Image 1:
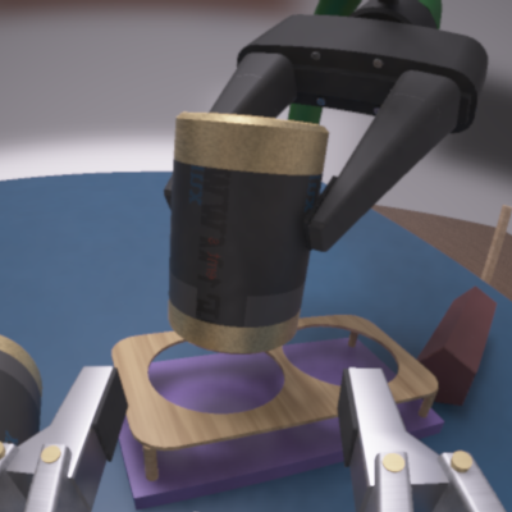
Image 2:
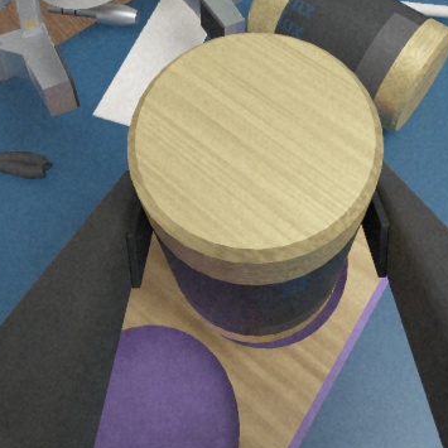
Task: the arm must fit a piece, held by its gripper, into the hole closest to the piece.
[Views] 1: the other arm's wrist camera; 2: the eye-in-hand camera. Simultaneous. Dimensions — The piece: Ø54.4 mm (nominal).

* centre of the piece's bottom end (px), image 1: [232, 323]
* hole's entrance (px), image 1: [216, 369]
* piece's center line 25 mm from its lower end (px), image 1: [238, 268]
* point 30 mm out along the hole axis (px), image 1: [220, 309]
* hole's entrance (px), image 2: [265, 254]
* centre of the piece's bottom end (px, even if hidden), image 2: [257, 251]
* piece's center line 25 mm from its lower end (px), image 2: [256, 225]
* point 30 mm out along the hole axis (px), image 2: [266, 227]
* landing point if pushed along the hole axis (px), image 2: [257, 270]
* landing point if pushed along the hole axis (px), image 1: [229, 367]
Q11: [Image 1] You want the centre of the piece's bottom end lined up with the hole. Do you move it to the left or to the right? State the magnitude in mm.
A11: 5.6 mm left
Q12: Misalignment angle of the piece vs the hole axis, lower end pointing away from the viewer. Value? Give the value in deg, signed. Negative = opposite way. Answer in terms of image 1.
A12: 0
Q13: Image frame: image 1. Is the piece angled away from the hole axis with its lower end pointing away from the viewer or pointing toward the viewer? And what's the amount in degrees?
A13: 0°
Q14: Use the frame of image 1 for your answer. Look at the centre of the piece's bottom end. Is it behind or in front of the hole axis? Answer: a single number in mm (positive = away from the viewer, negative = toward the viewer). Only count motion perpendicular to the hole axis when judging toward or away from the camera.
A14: 3.0
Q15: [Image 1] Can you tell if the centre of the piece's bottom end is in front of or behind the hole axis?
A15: behind
